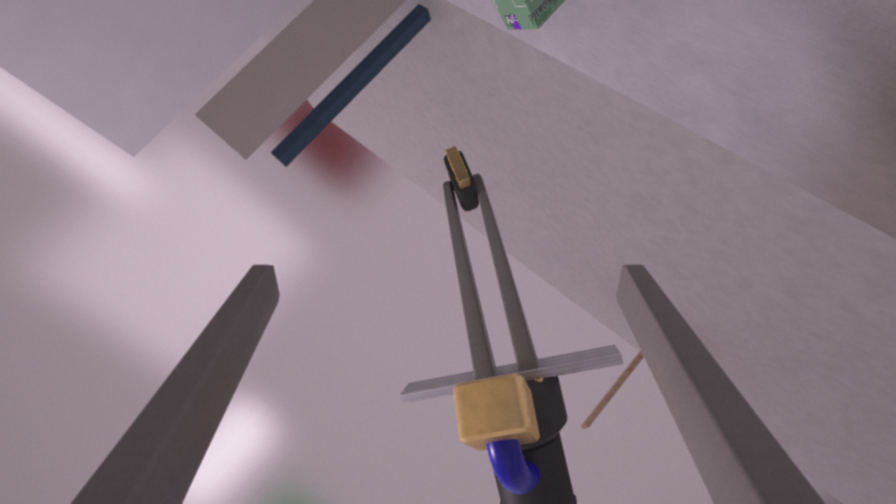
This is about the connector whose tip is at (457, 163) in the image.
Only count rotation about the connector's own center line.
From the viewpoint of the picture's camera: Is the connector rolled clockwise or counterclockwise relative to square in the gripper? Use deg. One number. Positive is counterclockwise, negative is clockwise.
11

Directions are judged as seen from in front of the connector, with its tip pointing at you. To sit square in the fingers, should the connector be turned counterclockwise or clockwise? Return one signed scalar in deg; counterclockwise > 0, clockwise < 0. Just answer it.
-11

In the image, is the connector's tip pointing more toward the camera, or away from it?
toward

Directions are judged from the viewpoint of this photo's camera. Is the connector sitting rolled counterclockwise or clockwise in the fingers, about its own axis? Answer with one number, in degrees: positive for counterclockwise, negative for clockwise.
11
